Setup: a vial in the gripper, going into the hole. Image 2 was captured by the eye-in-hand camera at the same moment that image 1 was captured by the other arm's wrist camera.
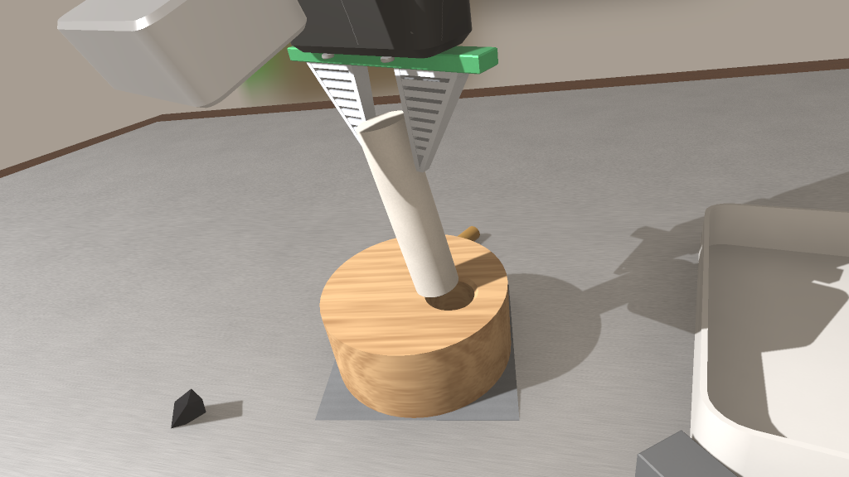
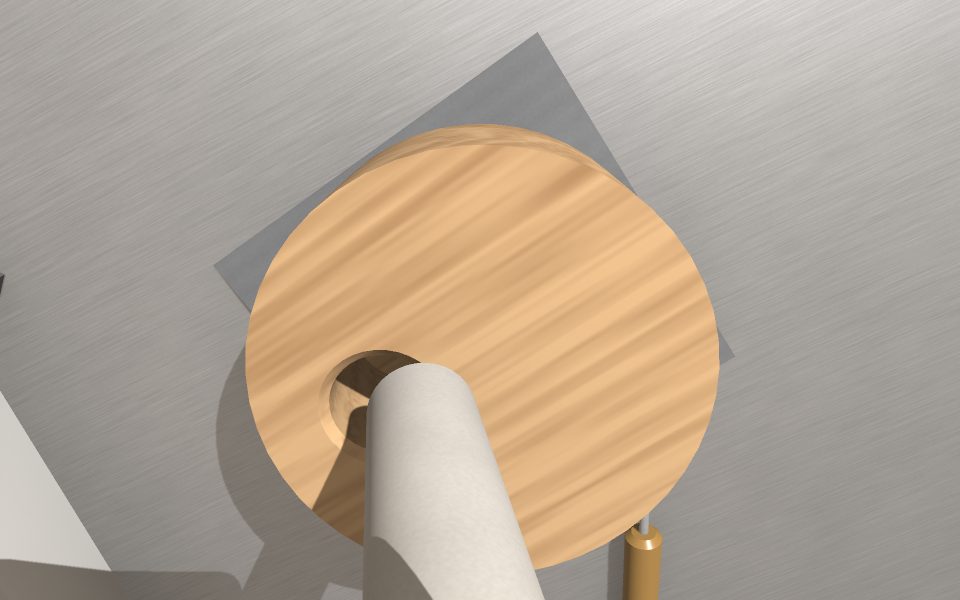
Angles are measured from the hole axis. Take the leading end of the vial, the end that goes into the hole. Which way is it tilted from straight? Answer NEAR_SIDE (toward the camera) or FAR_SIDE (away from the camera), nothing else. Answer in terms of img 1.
NEAR_SIDE
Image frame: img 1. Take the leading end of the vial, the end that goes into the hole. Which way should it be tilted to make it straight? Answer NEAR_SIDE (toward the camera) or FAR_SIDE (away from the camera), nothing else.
FAR_SIDE
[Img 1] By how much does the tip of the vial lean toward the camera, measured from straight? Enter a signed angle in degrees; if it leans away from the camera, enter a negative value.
3°
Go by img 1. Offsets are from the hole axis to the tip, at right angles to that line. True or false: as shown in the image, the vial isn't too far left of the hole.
False
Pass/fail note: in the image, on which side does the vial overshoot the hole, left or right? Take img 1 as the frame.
Left
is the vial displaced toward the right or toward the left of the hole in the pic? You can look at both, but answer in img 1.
toward the left
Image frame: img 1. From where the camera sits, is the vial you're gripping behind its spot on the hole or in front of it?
Behind
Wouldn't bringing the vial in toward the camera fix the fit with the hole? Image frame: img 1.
Yes
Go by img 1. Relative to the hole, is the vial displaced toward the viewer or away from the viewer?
Away from the viewer
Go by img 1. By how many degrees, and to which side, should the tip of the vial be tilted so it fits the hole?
9° to the left
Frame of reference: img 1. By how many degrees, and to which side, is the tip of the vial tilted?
9° to the right
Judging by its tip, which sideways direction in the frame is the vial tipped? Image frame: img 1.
Right
